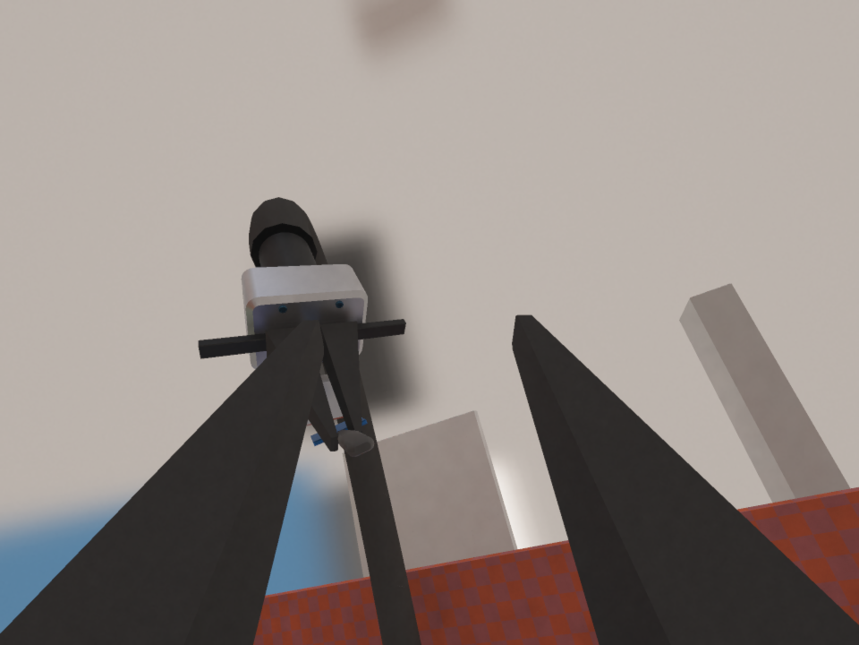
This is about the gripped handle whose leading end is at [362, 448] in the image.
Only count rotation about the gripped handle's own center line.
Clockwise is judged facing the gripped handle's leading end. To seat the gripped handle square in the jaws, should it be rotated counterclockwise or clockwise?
clockwise
